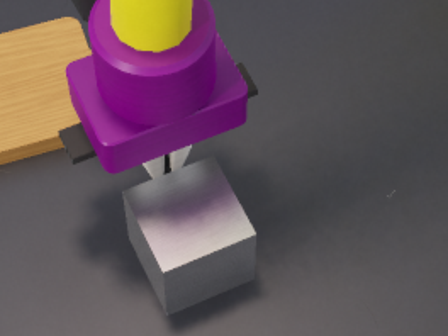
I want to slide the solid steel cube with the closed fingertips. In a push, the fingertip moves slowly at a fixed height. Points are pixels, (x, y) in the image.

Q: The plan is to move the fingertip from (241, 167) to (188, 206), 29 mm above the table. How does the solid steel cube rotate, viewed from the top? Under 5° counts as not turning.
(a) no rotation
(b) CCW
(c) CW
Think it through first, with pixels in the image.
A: In the image, it goes mostly left.
The center of mass is at (190, 236).
The push's line passes above the center of mass.
Pushing left, above the center of mass, turns it counterclockwise.
Answer: b
